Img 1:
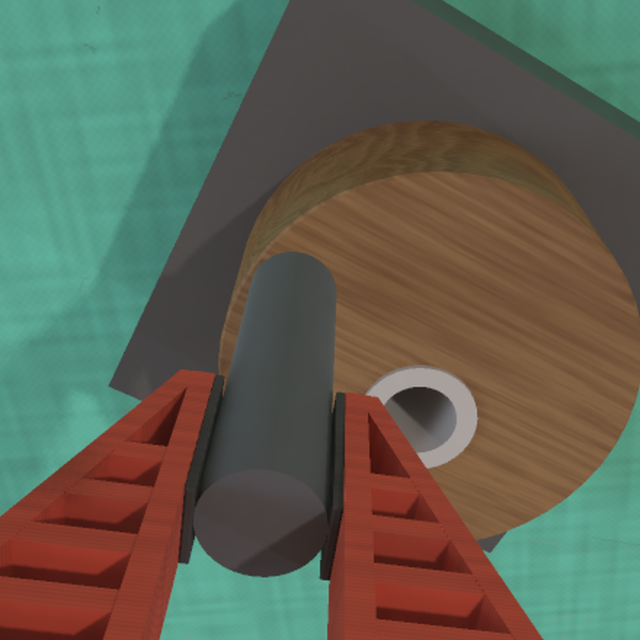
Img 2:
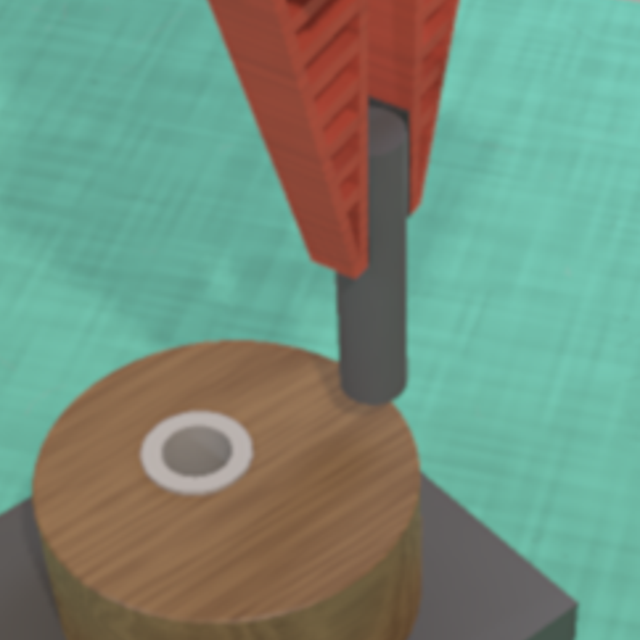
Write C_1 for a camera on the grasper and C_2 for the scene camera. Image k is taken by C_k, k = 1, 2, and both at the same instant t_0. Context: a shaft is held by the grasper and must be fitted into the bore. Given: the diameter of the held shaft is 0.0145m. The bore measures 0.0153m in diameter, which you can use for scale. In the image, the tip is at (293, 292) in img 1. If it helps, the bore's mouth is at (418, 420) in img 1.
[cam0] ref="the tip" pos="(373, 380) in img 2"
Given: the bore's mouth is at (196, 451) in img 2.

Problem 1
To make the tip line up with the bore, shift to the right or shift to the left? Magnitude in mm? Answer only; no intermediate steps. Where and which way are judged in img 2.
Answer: Left, 38.6 mm

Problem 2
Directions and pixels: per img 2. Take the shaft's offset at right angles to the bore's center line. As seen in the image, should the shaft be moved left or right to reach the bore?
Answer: Left

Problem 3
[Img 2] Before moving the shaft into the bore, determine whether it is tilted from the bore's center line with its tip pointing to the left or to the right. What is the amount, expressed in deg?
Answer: 0 degrees

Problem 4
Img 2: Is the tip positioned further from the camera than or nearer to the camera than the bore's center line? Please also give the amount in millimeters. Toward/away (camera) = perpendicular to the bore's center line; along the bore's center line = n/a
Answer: Further, 6.5 mm

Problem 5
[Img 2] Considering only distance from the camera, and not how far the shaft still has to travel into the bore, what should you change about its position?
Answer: Move it closer to the camera
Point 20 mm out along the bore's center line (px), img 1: (425, 478)
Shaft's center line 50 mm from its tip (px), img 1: (271, 453)
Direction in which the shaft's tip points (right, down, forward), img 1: [-0.03, -0.50, 0.87]
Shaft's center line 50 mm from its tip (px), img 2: (369, 192)
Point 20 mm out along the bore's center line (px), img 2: (187, 383)
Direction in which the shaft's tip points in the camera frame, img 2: [-0.03, 0.58, 0.82]
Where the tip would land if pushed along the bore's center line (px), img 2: (375, 416)
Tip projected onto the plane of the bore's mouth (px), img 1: (296, 268)

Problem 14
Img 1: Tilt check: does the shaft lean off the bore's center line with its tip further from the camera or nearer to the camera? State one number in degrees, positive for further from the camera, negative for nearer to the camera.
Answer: 1
